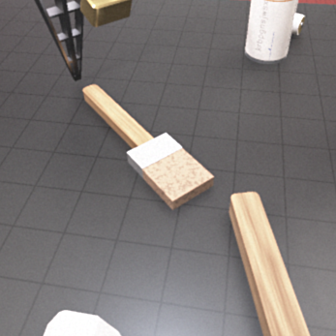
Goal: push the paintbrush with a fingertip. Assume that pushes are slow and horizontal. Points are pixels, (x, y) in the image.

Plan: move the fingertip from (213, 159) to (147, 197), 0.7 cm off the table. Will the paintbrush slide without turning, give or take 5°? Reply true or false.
false
